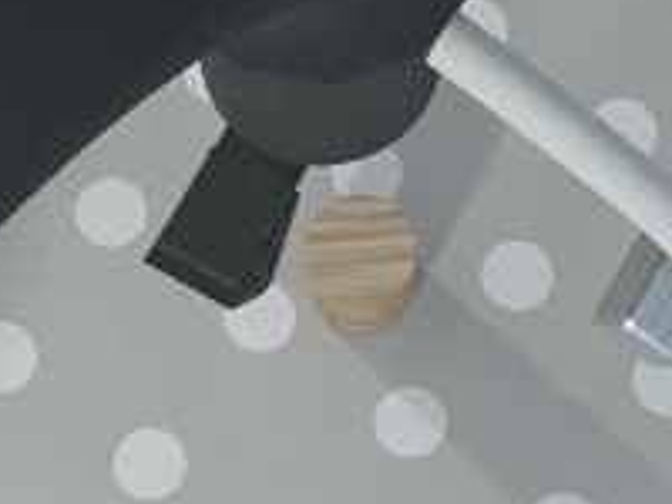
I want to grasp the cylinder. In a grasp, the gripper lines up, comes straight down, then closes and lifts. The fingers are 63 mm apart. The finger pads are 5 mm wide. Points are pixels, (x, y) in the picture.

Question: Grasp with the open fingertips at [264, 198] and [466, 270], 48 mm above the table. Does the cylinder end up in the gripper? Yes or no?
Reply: No
